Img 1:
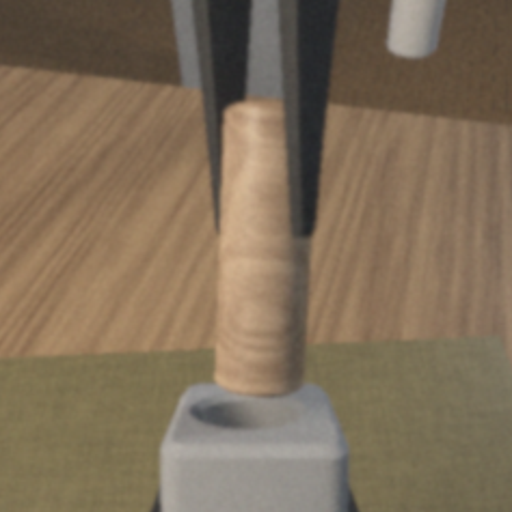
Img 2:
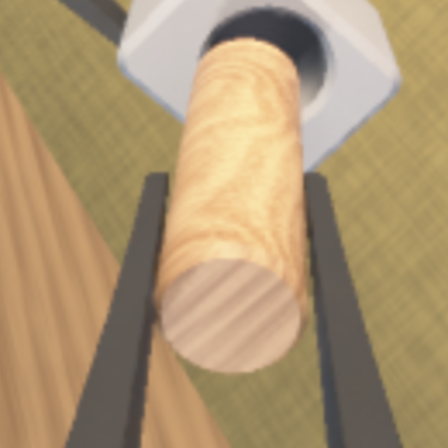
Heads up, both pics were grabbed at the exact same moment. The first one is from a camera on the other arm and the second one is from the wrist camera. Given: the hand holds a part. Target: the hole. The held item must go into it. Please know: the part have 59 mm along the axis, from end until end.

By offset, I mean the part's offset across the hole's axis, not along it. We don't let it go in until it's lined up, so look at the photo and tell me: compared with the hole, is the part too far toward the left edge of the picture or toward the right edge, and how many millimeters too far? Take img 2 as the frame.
Toward the left edge, 3.9 mm

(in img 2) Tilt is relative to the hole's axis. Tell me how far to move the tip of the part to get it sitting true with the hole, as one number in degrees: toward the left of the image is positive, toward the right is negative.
2°

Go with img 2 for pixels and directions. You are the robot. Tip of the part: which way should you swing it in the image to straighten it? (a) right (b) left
b

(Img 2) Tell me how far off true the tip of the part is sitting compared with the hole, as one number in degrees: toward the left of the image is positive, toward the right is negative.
-2°
